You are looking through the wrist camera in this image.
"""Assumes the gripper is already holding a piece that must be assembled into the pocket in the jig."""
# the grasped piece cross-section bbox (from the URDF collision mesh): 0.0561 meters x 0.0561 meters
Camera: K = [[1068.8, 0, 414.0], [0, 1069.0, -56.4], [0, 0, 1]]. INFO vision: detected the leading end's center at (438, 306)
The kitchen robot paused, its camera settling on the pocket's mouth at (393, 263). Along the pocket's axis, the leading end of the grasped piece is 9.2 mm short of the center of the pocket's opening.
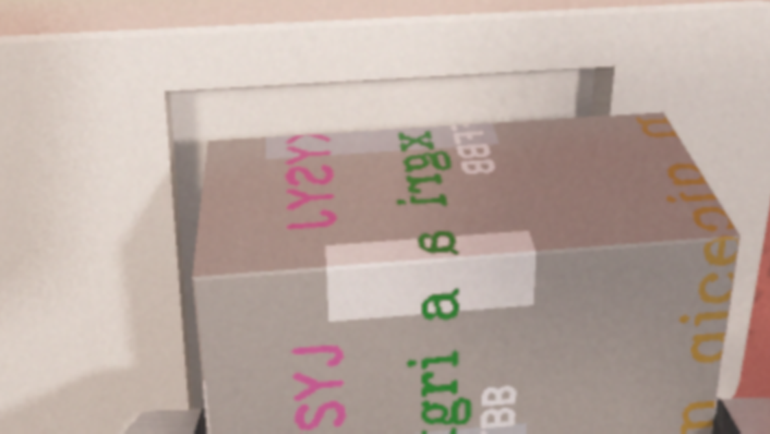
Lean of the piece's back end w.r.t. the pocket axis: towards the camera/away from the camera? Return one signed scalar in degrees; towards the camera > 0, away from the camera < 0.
0
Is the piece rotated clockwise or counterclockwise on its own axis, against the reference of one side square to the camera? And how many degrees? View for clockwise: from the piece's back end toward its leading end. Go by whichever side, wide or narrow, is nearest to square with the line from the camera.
9° clockwise
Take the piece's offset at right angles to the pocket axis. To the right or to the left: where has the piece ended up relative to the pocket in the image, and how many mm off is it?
To the right, 5 mm
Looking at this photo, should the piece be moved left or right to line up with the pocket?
It should be moved left.
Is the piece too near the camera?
No
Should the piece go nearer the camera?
Yes
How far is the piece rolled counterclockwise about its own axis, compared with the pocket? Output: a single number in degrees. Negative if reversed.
1
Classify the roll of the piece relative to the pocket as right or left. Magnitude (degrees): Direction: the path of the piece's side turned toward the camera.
1° left
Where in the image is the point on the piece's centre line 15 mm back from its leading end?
(455, 393)
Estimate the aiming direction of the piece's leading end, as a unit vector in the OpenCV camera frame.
[-0.11, -0.38, 0.92]
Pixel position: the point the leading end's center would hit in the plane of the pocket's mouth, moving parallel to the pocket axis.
(427, 261)
